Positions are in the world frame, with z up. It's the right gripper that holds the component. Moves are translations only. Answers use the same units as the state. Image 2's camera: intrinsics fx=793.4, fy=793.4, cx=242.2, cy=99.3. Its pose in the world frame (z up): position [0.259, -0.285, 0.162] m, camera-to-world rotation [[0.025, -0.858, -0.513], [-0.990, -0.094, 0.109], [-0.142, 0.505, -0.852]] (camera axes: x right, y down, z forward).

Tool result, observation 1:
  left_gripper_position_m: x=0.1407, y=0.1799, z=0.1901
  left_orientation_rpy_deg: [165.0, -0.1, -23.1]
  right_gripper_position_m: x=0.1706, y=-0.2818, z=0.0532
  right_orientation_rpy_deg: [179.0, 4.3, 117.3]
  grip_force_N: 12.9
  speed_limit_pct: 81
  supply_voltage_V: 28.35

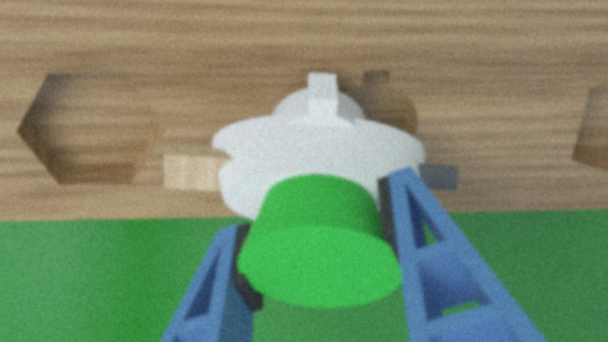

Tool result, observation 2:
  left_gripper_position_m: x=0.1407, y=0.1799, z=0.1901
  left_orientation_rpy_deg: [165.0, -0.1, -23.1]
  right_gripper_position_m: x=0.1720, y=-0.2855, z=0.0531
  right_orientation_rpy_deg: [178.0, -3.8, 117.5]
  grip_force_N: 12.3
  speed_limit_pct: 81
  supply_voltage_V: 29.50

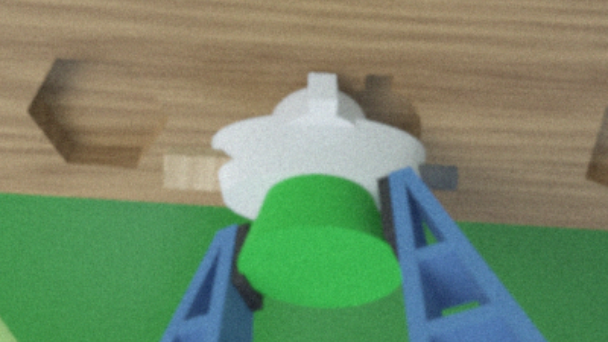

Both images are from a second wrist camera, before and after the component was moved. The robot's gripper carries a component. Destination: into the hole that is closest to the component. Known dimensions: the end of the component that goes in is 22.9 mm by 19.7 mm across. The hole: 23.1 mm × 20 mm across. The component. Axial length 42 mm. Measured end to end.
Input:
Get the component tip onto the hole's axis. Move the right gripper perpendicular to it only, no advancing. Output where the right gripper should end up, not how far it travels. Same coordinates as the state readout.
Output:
x=0.1710, y=-0.2969, z=0.0522
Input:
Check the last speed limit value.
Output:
81%
